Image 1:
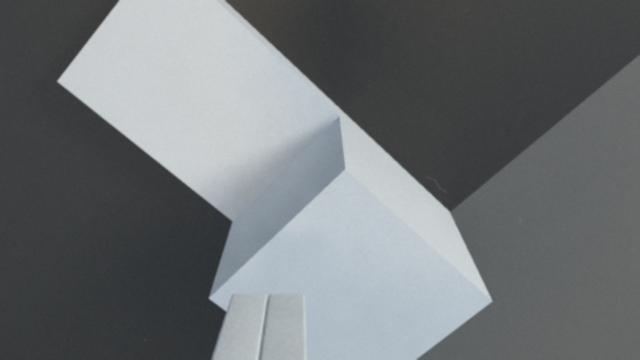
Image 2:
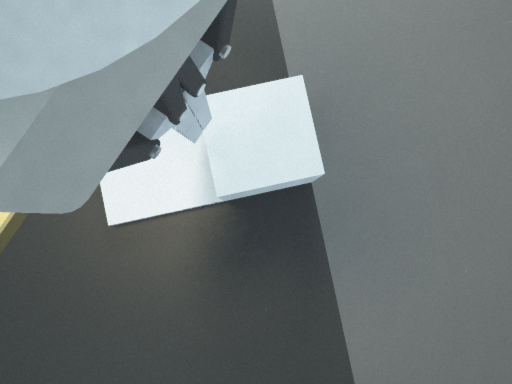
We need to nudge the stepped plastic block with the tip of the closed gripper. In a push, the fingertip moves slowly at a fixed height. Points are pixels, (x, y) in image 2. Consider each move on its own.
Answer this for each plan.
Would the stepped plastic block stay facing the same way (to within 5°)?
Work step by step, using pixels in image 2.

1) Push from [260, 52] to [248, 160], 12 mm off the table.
Center of mass: [240, 149]
Looking along the push, its line passes 6 mm left of the center of mass.
Pushing on the left turns it clockwise.
Answer: No

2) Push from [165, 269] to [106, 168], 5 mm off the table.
Center of mass: [240, 149]
Looking along the push, its line passes 81 mm left of the center of mass.
Pushing on the left turns it clockwise.
Answer: No

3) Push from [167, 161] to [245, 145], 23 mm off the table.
Center of mass: [240, 149]
Looking along the push, its line passes 2 mm left of the center of mass.
That leaves almost no lever to turn it.
Answer: Yes

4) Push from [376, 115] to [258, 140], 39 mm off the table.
Center of mass: [240, 149]
The line of the push goes through the center of mass.
That leaves almost no lever to turn it.
Answer: Yes

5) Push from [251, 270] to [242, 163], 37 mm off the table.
Center of mass: [240, 149]
Looking along the push, its line passes 1 mm right of the center of mass.
That leaves almost no lever to turn it.
Answer: Yes
